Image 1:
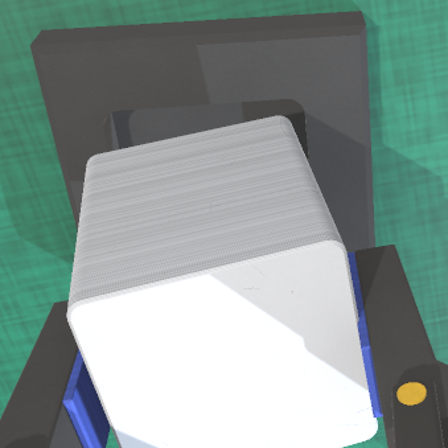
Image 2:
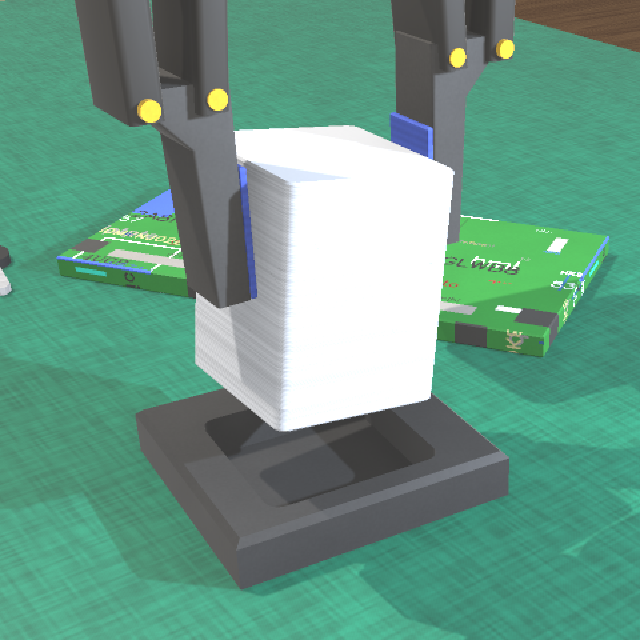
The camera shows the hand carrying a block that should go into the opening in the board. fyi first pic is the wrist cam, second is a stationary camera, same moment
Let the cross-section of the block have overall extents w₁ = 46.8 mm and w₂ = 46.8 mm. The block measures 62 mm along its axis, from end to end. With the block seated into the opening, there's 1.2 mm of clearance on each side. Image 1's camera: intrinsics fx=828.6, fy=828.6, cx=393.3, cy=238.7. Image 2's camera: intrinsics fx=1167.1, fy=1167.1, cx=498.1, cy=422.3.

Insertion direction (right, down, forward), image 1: [-0.13, -0.51, 0.85]
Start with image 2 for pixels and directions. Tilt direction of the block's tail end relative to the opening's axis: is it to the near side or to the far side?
Far side
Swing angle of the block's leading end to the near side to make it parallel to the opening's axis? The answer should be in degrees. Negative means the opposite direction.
-4
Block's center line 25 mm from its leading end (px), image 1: [220, 275]
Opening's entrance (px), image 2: [318, 438]
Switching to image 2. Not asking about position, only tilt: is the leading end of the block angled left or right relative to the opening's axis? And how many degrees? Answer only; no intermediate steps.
6 degrees left
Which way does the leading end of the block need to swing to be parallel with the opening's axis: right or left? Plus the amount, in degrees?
6 degrees right
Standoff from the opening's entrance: 17.5 mm
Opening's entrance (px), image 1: [216, 193]
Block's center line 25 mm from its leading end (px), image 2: [317, 292]
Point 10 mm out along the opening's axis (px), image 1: [214, 212]
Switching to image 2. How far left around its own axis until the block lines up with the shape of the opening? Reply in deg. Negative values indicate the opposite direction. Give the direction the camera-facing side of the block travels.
+6
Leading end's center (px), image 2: [312, 380]
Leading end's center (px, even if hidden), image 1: [212, 222]
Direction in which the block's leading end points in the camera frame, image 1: [-0.26, -0.47, 0.84]
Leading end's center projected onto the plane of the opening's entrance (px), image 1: [215, 189]
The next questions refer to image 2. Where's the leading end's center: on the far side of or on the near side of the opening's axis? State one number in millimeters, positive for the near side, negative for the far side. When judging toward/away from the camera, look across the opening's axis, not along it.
-1.2
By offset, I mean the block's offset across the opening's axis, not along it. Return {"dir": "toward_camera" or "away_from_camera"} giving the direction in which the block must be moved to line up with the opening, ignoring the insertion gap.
{"dir": "toward_camera"}
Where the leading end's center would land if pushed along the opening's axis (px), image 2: [316, 436]
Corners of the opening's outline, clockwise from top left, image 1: [99, 112], [303, 97], [317, 264], [137, 281]
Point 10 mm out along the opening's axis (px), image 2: [316, 407]
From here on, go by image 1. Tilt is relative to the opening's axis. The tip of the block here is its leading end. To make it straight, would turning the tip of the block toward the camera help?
Yes
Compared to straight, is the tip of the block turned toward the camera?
No
